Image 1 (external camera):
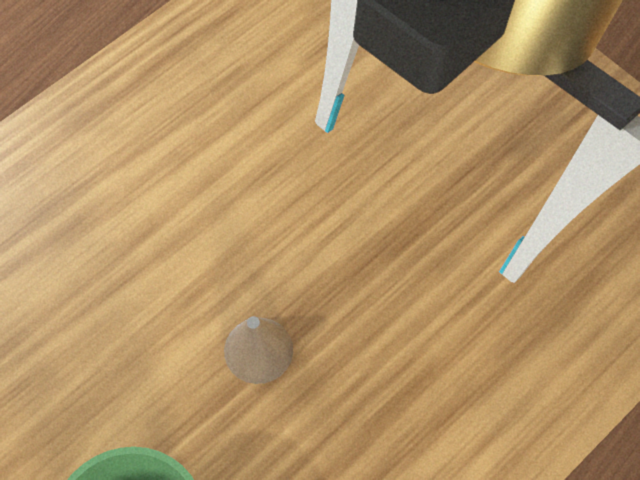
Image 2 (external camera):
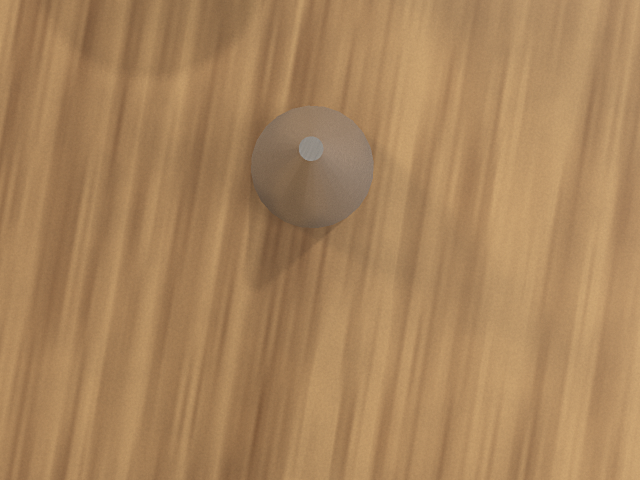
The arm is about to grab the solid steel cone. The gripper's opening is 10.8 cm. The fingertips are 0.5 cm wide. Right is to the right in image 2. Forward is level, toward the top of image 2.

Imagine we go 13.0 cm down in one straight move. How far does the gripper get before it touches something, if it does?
All the way
